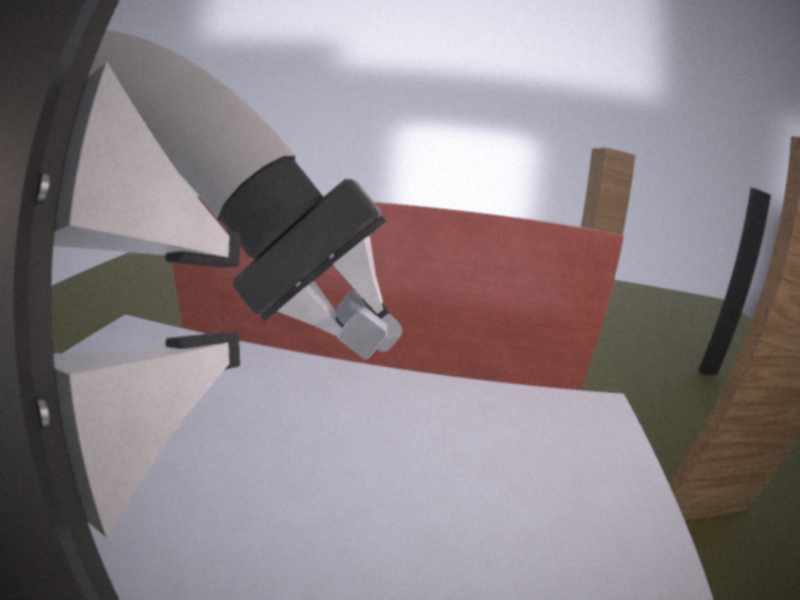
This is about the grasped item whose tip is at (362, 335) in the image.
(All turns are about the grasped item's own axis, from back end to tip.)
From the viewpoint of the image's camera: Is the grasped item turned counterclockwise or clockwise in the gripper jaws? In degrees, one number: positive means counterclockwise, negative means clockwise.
14

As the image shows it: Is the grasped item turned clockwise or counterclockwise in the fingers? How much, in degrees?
Counterclockwise, 14°

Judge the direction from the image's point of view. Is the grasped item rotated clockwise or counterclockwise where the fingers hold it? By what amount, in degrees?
Counterclockwise, 14°

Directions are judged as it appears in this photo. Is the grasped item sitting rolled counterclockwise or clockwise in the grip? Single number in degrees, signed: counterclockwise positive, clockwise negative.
14
